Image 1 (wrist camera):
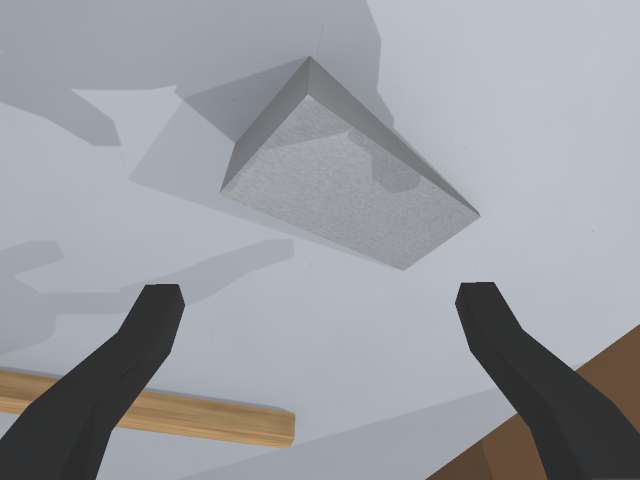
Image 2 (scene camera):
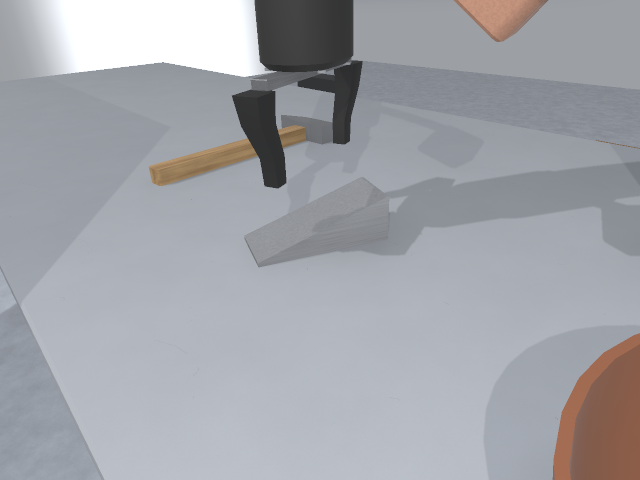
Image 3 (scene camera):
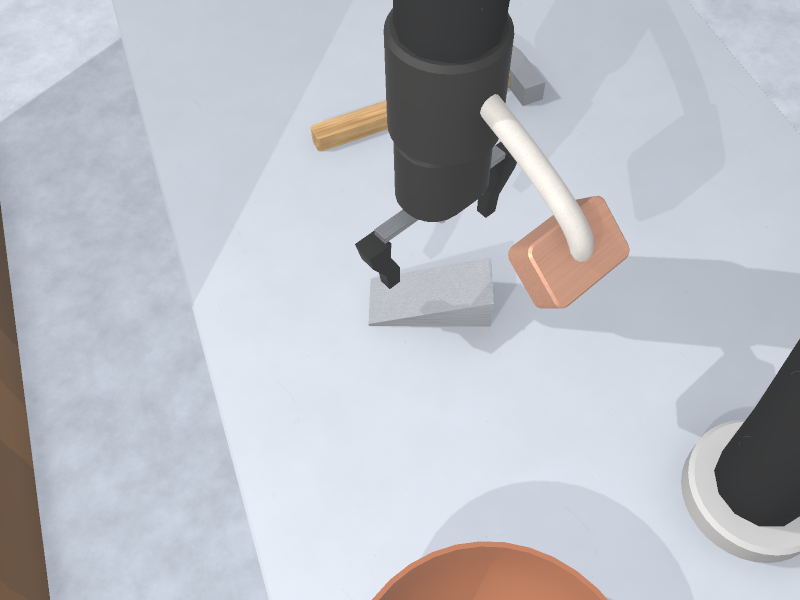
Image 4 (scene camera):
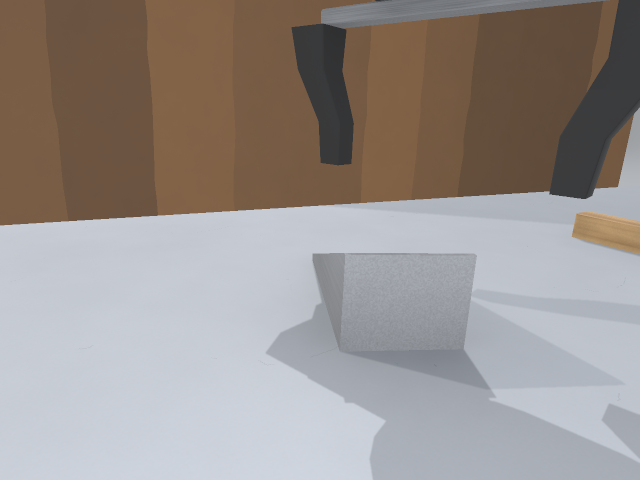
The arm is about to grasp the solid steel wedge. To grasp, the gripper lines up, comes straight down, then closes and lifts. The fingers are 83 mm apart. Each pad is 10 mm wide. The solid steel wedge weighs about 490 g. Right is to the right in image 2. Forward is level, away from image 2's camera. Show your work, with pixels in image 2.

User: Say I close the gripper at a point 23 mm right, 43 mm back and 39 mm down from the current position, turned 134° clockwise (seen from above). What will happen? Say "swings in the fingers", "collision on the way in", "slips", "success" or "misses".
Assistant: Open fingertips: [328, 214] and [378, 273]
Their height above the table: 11 mm
Way in: a finger hits the solid steel wedge at [329, 193].
Answer: collision on the way in
